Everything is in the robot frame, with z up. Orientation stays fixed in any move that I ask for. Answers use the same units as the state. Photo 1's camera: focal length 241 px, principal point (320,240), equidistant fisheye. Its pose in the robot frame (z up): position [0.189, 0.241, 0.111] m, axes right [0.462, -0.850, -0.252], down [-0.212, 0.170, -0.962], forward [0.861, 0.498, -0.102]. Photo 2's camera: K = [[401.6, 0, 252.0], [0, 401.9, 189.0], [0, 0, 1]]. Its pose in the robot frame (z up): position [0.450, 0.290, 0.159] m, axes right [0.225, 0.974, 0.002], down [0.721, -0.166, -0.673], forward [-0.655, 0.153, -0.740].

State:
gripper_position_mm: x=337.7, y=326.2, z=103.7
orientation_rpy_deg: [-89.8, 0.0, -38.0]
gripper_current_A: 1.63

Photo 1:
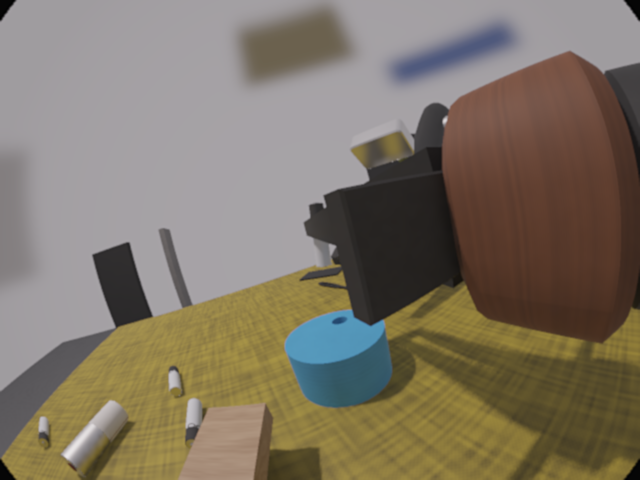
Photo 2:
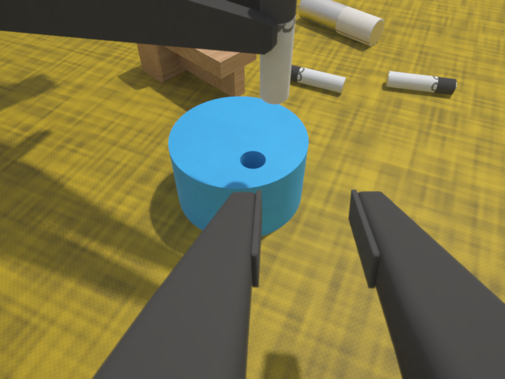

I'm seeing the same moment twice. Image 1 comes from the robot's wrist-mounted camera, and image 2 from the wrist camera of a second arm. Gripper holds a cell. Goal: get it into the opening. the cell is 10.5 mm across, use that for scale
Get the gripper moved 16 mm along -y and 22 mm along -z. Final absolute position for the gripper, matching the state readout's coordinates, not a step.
x=337.7, y=310.2, z=81.7
